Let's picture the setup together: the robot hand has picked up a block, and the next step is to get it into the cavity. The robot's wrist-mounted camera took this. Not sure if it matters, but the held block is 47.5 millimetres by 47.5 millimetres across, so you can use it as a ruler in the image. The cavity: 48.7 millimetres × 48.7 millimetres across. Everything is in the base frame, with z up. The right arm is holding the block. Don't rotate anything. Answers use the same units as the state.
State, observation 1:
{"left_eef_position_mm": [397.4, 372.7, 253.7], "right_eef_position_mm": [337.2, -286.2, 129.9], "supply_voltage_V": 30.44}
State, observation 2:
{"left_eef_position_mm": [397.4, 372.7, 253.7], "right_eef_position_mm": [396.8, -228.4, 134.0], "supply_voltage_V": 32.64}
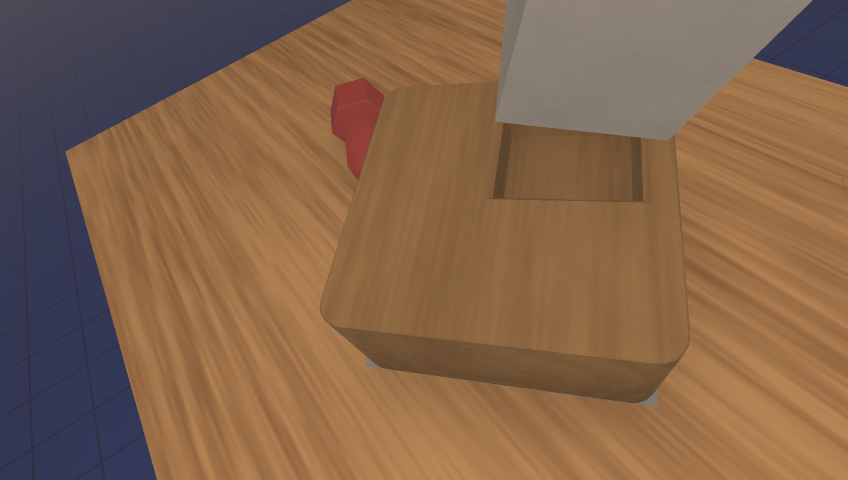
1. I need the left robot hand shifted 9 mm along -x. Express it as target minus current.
[-9.0, 0.0, 0.0]

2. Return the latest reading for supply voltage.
32.64 V
